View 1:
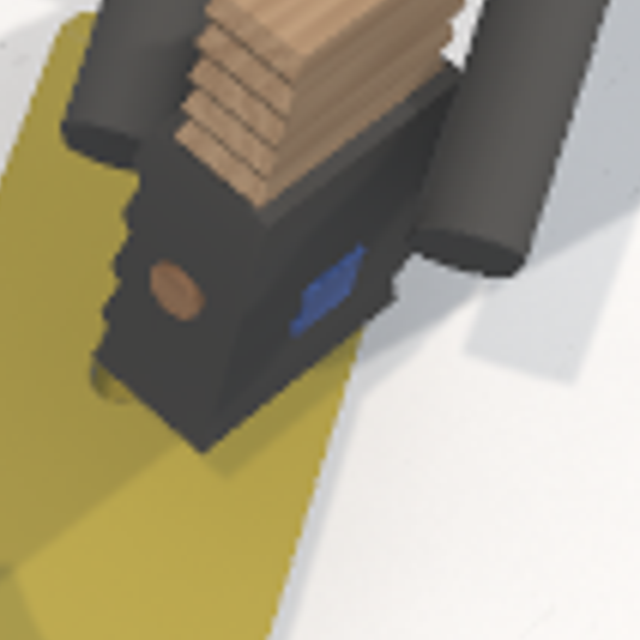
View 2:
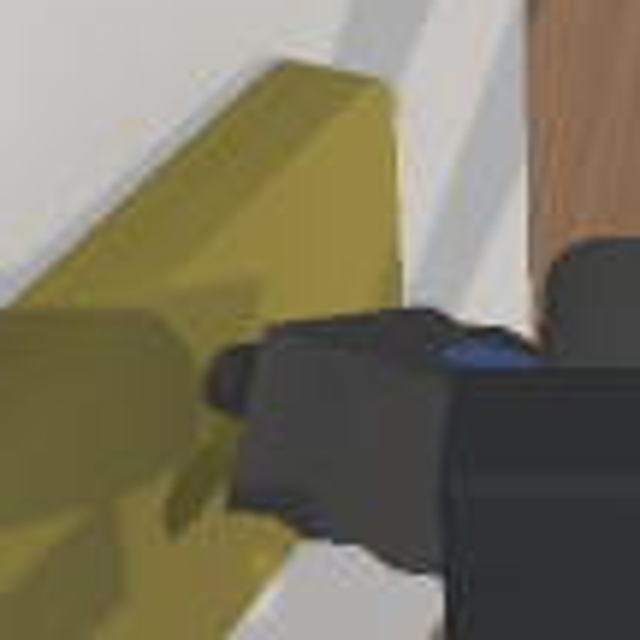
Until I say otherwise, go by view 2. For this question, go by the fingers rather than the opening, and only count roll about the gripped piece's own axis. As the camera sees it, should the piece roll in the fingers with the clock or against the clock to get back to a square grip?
against the clock
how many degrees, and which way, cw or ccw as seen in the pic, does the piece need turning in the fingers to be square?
29° ccw
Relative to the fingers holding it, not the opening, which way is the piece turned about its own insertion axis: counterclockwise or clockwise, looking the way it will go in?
Clockwise
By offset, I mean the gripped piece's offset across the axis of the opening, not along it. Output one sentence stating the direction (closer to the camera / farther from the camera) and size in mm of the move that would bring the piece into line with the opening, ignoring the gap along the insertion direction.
Move it 4.9 mm farther from the camera.
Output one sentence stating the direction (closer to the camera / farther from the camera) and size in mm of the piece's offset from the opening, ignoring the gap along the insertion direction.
The piece is 4.9 mm closer to the camera.
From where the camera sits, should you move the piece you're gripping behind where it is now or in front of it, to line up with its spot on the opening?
Behind
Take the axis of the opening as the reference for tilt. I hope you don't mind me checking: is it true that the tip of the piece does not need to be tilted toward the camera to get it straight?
No
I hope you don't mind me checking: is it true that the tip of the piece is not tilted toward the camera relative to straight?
Yes
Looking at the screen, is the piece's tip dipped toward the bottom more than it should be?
No
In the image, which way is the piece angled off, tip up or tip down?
Tip up
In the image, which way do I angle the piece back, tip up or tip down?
Tip down
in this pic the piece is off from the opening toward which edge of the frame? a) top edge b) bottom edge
a
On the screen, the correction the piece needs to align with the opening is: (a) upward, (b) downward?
(b) downward
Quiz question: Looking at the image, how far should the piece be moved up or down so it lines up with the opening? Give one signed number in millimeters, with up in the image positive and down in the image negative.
-7.9 mm
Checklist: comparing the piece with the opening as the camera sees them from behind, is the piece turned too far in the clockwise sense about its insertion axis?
Yes
